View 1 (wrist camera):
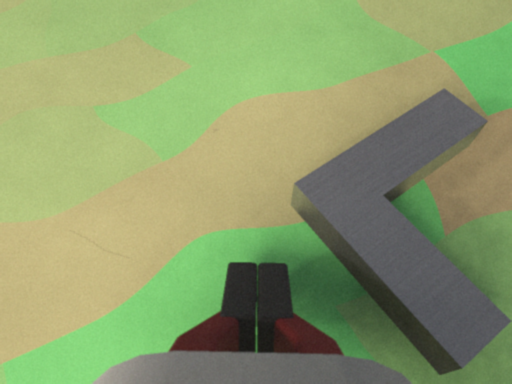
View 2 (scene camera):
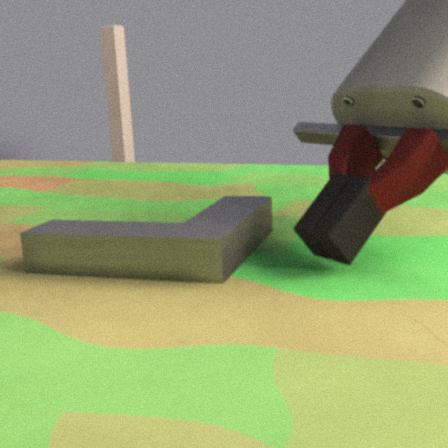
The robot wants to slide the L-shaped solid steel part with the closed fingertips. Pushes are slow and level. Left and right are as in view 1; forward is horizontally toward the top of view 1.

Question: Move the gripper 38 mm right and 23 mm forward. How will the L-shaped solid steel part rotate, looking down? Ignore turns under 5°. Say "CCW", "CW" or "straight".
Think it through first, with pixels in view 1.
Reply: The push goes from (257, 284) to (361, 222).
In view 1, it goes mostly right.
The center of mass is at (396, 204).
The push's line passes through the center of mass.
Pushing right, through the center of mass, slides it with almost no turn.
Answer: straight

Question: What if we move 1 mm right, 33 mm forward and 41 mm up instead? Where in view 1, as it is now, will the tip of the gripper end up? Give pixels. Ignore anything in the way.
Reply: (261, 128)

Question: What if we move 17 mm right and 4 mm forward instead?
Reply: (306, 273)

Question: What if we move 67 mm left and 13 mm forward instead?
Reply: (67, 247)
